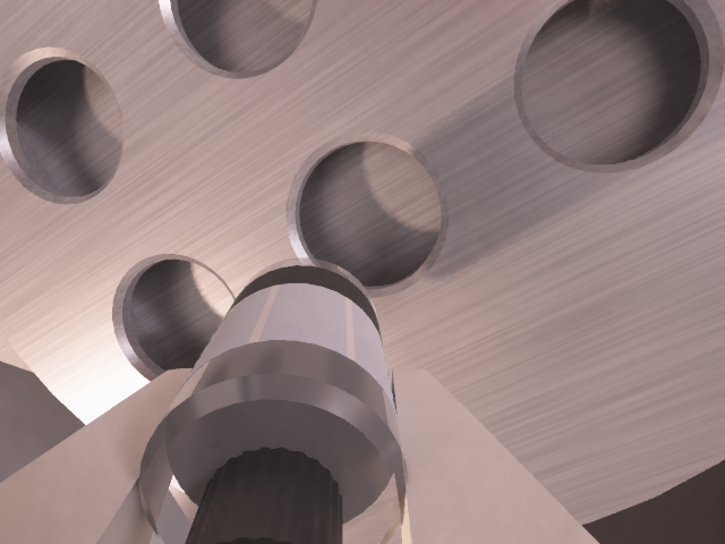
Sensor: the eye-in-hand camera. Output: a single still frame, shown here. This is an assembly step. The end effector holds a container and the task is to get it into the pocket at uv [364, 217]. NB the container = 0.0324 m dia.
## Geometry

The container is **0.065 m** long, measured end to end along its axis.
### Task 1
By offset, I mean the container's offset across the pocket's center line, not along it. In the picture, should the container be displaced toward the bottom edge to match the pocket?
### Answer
No
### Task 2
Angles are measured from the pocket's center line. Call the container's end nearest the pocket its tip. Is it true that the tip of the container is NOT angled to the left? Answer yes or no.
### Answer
no
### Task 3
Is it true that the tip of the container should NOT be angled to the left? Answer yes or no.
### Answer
yes
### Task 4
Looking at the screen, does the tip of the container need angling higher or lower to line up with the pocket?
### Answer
Lower
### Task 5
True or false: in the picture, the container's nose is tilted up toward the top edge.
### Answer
True
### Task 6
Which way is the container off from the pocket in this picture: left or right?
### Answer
left
